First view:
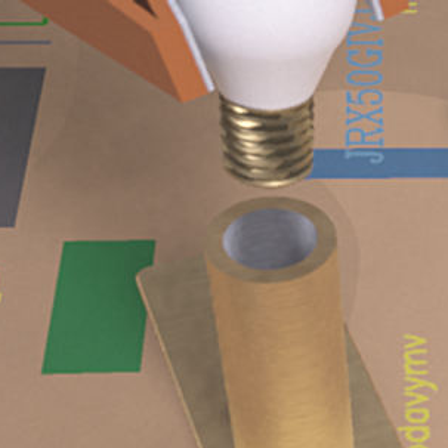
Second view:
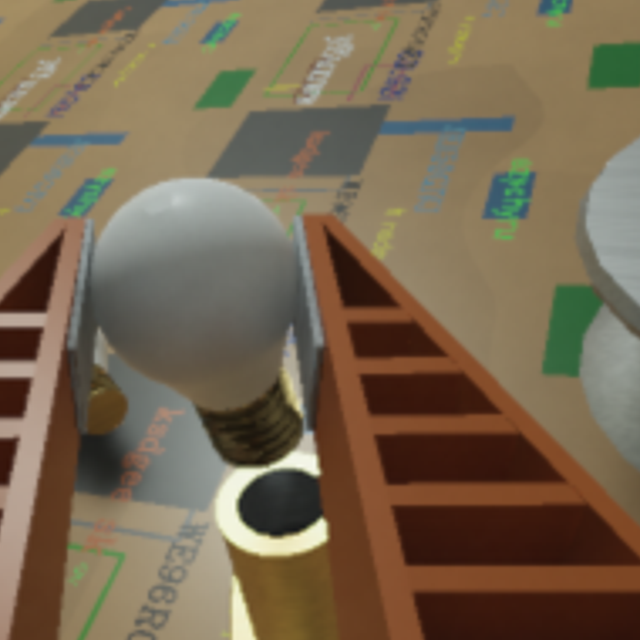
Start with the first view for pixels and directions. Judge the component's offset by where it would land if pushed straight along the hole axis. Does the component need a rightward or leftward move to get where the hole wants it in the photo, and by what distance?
Leftward, 0.9 mm

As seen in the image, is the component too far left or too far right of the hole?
Too far right

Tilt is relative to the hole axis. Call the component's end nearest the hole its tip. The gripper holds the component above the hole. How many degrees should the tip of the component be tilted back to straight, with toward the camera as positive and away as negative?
-7°

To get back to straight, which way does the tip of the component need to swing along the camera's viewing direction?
Away from the camera

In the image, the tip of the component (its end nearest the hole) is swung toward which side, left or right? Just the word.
left

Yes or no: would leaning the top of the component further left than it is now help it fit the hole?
yes

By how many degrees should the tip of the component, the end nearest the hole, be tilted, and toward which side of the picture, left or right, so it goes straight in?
5° to the right
